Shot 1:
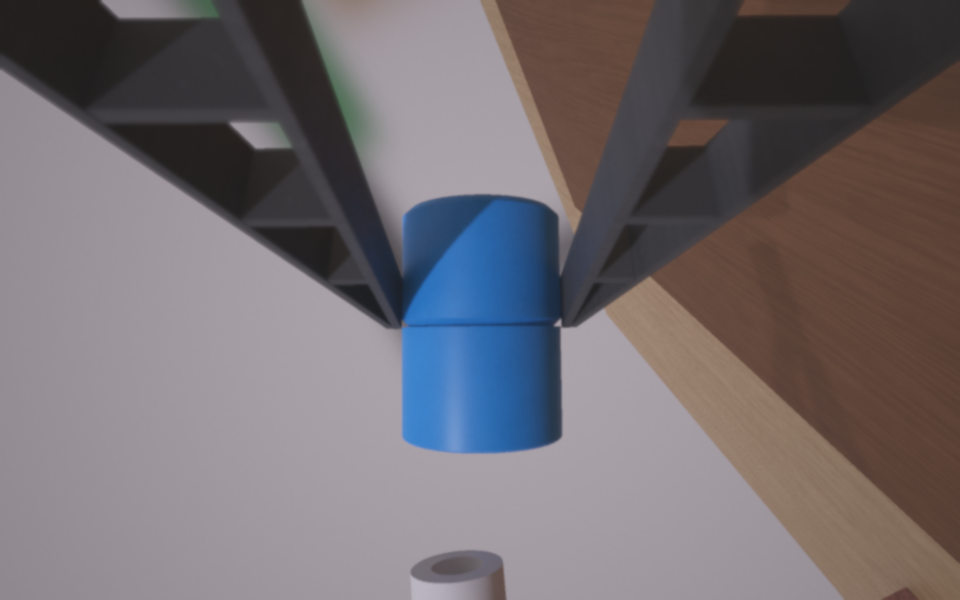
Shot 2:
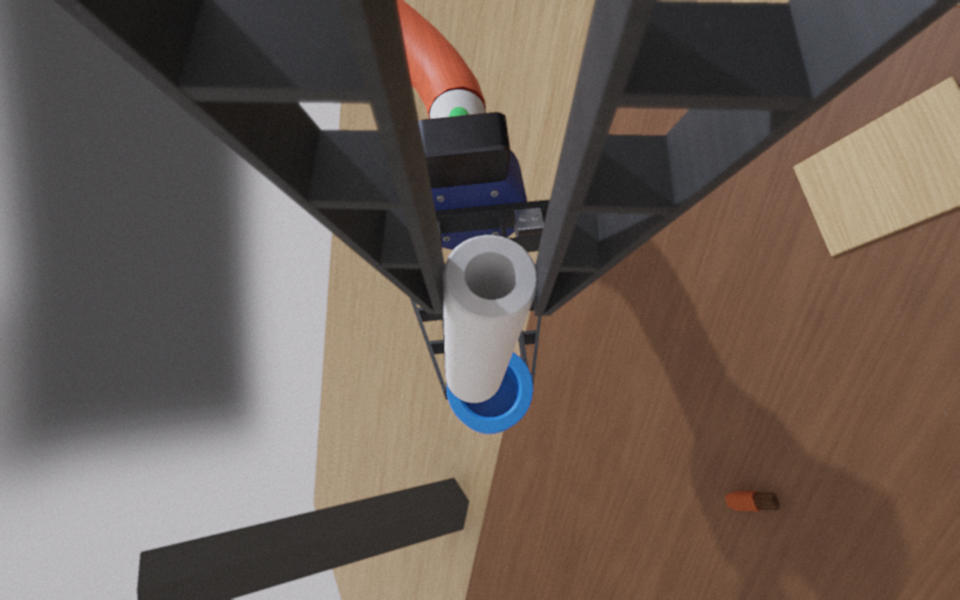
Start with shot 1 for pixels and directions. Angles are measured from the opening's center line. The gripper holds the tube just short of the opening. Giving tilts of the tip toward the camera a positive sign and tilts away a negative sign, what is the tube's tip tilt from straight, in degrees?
-7.0°

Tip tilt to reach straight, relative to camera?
7.0° toward the camera.

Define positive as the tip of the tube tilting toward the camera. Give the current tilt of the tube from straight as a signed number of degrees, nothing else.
-7.0

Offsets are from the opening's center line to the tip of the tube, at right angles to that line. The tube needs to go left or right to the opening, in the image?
Right

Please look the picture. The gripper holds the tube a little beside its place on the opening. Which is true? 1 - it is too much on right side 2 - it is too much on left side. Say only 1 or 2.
2

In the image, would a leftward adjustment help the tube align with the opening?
No

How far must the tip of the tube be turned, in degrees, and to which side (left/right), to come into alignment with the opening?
4.4 degrees, right

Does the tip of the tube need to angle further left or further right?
Further right

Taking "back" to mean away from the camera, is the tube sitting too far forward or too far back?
too far forward
